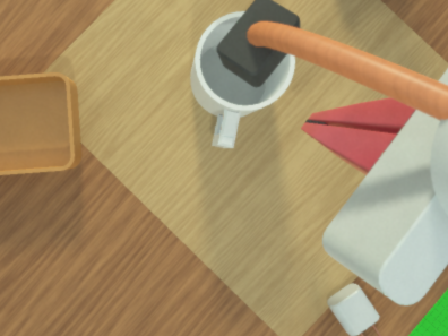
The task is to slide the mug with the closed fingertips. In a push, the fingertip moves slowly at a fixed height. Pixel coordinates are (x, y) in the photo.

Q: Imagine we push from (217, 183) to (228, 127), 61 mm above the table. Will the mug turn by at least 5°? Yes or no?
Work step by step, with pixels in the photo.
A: In the photo, it goes mostly up.
The center of mass is at (234, 79). Projected to the push's height, it's at (237, 75).
The push's line passes through the center of mass.
Pushing up, through the center of mass, slides it with almost no turn.
Answer: No
